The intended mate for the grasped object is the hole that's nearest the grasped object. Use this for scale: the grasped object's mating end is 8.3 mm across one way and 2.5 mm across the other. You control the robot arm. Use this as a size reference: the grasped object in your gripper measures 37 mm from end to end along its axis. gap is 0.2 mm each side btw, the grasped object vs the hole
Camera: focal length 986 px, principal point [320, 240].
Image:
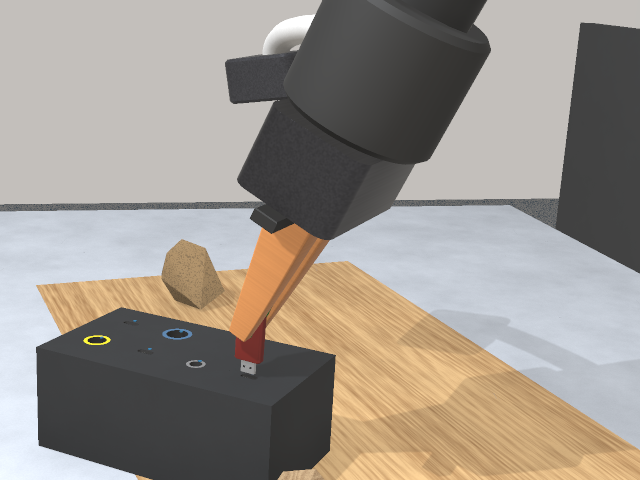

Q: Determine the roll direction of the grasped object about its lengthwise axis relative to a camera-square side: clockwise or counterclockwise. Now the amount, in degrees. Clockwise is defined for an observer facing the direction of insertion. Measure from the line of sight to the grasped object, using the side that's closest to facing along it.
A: Hard to tell from this view: somewhere between 49.0° clockwise and 21.0° clockwise. I'd look again from closer, or from another side.
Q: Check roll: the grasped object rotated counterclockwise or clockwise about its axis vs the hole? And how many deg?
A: Hard to tell from this view: somewhere between 16.0° clockwise and 13.0° counterclockwise. I'd look again from closer, or from another side.
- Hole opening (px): [248, 376]
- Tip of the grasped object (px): [248, 372]
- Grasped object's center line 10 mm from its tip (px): [249, 353]
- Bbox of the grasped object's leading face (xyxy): [240, 369, 255, 374]
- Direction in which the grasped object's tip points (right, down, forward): [-0.08, 0.96, 0.28]
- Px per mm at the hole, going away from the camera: 0.8
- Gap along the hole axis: 2 mm
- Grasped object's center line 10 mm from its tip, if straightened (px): [248, 353]
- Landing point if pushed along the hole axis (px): [247, 376]
